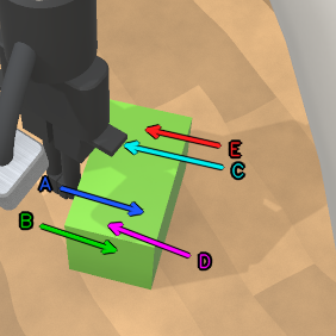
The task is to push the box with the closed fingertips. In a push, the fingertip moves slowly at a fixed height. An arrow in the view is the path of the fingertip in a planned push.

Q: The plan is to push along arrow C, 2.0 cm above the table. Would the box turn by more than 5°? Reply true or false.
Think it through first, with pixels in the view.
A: The push goes from [221, 167] to [126, 145].
In the view, it goes mostly left.
The center of mass is at [130, 194]. Projected to the push's height, it's at [129, 203].
The push's line passes above the center of mass.
Pushing left, above the center of mass, turns it counterclockwise.
Answer: true
